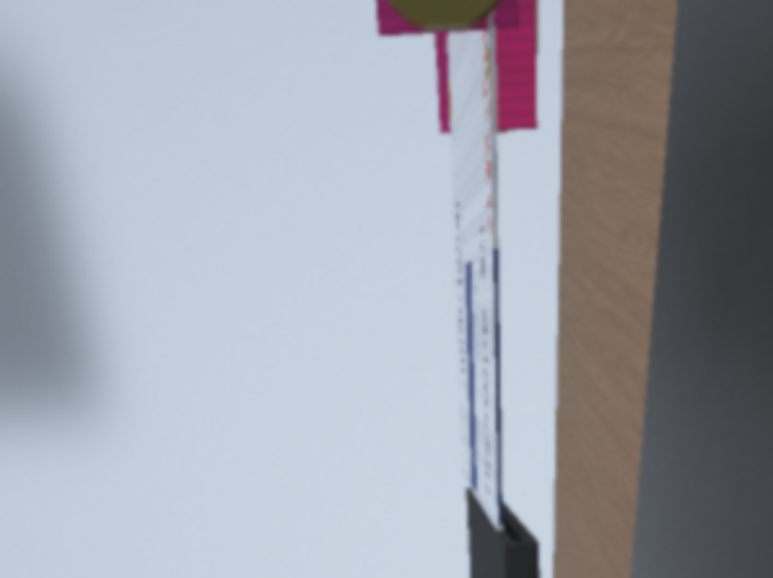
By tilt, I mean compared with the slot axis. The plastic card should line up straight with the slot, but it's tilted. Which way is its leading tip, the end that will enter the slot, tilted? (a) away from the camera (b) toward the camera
a

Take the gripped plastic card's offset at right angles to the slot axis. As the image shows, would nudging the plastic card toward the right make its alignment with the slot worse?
No

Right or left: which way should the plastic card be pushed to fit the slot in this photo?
It should be pushed to the right.

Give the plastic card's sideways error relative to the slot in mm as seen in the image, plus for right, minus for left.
-3.2 mm
